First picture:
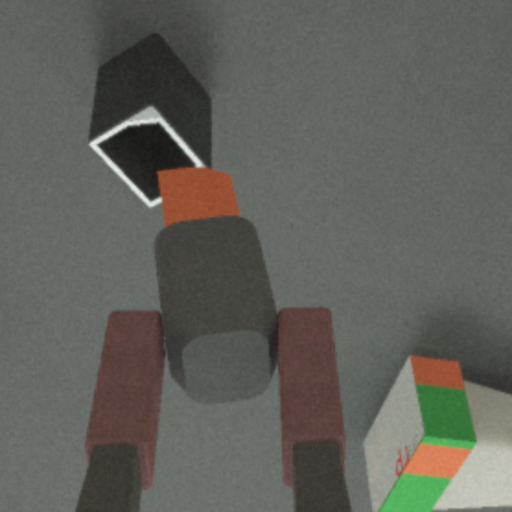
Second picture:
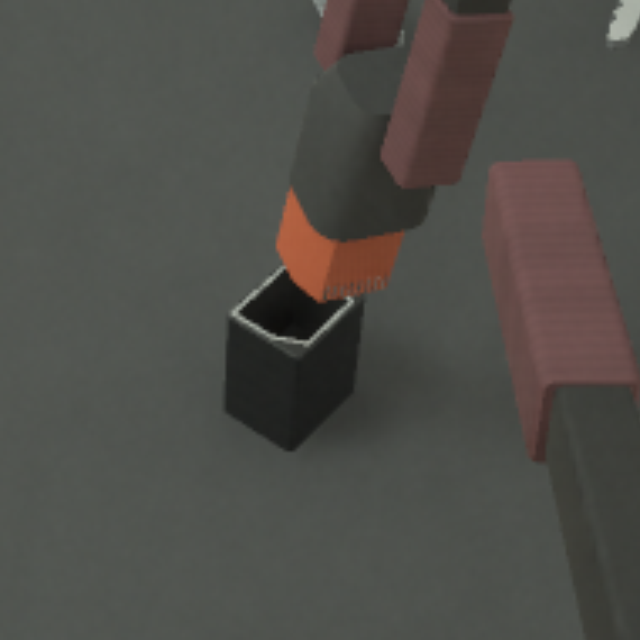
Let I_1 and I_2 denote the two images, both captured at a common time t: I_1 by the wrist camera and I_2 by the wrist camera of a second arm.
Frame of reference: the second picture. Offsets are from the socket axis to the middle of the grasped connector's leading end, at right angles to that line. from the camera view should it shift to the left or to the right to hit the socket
to the left
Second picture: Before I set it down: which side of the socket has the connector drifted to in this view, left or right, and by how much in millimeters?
Right, 6.3 millimeters
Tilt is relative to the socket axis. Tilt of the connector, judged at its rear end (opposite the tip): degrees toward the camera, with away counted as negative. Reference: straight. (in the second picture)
4°
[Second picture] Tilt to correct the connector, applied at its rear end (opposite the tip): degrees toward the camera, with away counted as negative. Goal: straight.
-4°
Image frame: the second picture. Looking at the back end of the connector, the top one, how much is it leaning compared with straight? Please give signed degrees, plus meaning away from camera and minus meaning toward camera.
-4°
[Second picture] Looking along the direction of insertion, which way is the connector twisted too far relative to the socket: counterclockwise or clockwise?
clockwise
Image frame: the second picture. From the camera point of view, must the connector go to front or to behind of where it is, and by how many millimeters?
To behind, 7.7 mm
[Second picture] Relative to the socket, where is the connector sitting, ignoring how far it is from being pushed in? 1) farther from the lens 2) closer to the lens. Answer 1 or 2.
2
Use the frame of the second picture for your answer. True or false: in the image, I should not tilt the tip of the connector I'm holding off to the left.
True
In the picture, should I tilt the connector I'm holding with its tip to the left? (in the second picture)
No
